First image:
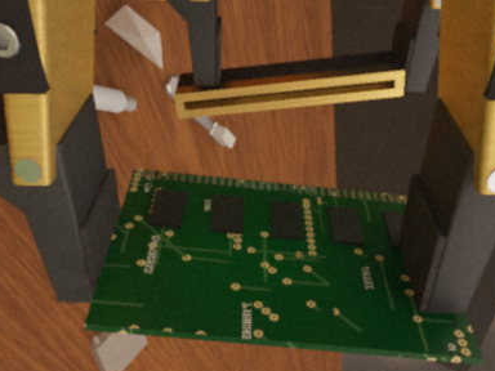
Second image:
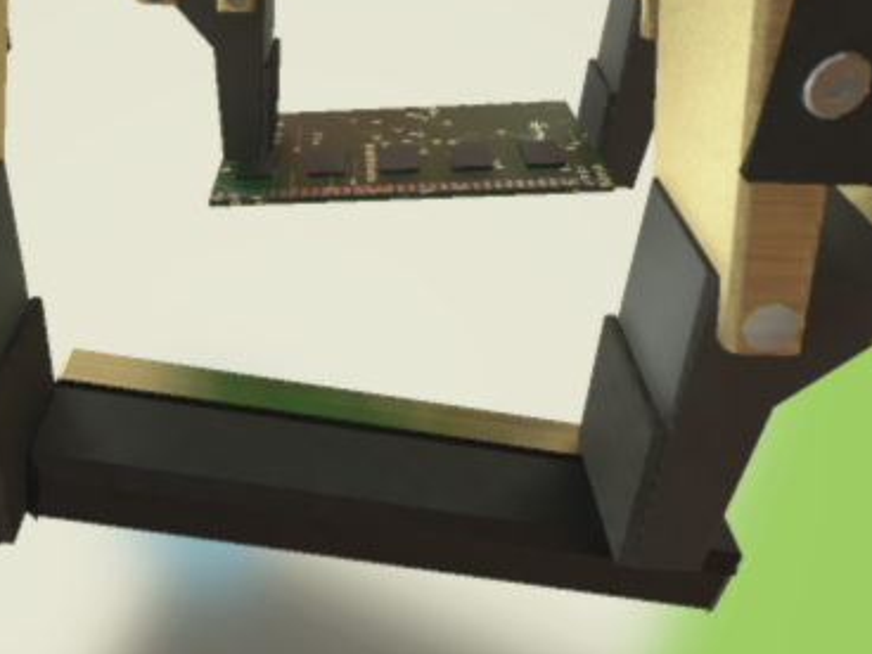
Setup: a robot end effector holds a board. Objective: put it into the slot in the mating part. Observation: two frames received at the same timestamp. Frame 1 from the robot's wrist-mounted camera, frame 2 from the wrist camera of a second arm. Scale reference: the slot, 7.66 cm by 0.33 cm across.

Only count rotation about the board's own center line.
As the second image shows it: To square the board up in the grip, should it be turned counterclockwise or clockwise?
clockwise
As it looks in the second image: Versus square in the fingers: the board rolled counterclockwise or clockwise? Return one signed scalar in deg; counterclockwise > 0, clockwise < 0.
6
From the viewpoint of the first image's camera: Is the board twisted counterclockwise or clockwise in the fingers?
clockwise
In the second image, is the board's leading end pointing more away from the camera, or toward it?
toward
